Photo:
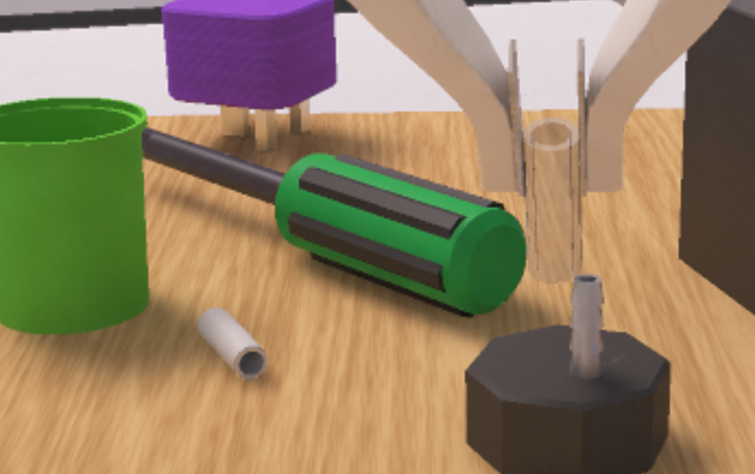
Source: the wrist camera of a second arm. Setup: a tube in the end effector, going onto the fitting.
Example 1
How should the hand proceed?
Swing the tube's rear end 19 degrees away from the camera, pivoting on its leading end. Shift the tube 5.9 mm right and 1.2 mm toward the camera. Then slide it straight on.
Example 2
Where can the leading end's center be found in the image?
(555, 267)
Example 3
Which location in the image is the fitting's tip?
(587, 278)
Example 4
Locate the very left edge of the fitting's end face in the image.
(574, 278)
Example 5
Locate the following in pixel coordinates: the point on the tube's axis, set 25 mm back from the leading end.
(551, 154)
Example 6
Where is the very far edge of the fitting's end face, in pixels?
(587, 274)
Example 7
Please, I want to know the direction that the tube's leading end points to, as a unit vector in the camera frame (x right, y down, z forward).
[0.03, 0.76, 0.65]
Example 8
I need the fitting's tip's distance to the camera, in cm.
29.2 cm
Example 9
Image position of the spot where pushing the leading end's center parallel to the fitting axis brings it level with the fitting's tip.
(555, 276)
